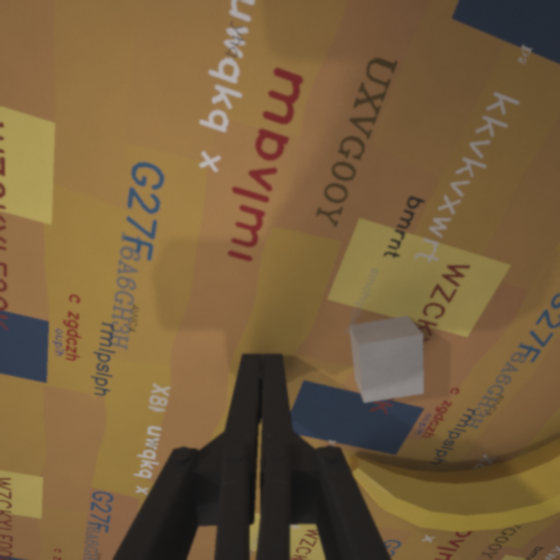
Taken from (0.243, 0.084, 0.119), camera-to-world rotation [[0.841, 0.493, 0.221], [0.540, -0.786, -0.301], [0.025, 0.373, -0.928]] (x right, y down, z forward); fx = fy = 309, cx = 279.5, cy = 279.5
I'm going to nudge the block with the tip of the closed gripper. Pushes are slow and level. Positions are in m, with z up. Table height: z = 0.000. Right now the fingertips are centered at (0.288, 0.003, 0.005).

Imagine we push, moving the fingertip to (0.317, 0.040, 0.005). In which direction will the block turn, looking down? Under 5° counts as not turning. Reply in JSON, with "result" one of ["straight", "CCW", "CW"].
{"result": "CW"}
